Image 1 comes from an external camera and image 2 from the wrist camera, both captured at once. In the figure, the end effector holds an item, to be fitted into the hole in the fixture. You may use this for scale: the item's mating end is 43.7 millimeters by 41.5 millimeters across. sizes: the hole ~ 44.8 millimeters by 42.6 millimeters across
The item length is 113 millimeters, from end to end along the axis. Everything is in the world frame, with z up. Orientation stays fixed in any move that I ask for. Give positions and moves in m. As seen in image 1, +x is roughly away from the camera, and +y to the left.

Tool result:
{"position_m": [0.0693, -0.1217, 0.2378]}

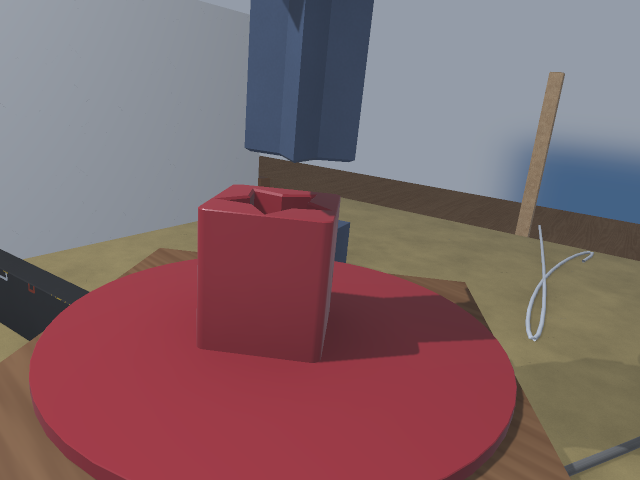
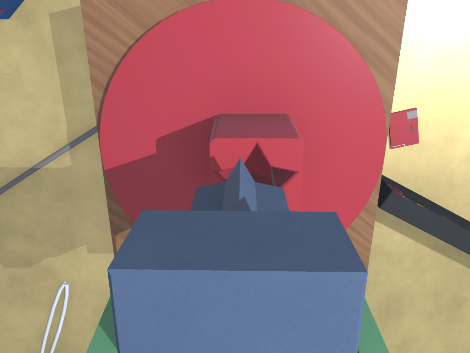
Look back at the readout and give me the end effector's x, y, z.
[0.0693, -0.1217, 0.2378]

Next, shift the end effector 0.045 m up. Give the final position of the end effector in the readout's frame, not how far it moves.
[0.0693, -0.1217, 0.2828]
